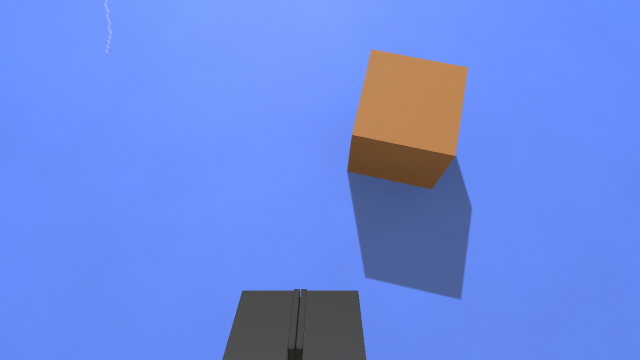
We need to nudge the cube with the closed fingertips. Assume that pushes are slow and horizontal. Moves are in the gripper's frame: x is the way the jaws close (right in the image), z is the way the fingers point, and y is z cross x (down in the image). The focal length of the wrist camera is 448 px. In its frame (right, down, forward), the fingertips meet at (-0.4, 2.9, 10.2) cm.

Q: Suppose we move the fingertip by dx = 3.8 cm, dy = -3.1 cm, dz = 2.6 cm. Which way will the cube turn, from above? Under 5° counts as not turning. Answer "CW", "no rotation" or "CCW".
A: CCW
